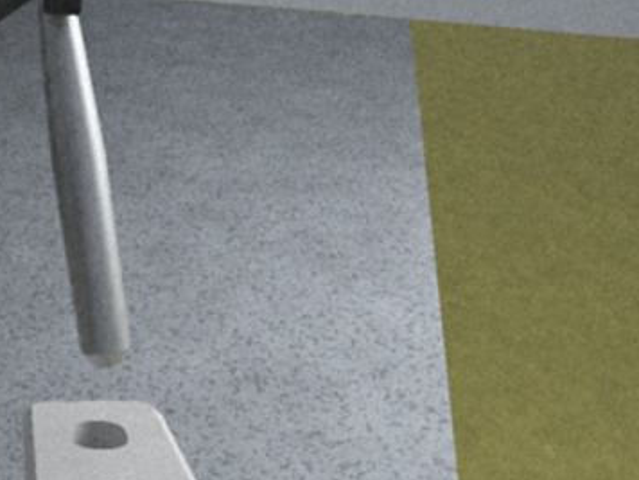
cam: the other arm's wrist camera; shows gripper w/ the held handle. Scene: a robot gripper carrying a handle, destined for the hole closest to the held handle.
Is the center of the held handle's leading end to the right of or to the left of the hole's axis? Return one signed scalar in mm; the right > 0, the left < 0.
1
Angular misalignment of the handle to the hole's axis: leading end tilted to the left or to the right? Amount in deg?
Right, 10°
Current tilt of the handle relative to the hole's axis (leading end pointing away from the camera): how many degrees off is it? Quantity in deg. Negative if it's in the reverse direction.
-1
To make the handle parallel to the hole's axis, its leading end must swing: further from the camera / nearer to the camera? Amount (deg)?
Further, 1°
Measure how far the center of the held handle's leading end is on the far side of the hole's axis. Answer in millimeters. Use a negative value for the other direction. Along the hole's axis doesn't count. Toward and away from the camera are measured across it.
7
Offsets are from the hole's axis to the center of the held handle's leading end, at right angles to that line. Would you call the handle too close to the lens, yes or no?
No
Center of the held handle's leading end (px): [107, 362]
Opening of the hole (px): [99, 434]
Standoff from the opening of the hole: 16 mm
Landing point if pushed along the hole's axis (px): [104, 424]
